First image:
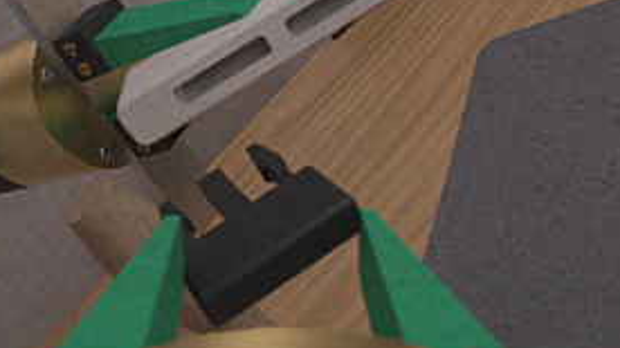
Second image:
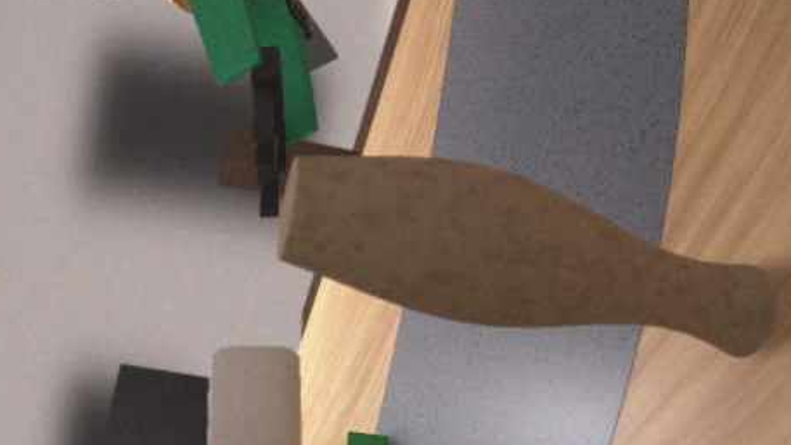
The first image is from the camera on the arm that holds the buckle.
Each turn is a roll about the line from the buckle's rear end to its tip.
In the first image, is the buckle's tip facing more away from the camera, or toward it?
away
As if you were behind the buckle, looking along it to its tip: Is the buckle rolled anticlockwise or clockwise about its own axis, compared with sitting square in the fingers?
anticlockwise
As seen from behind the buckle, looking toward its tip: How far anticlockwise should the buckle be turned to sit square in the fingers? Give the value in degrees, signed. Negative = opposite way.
-27
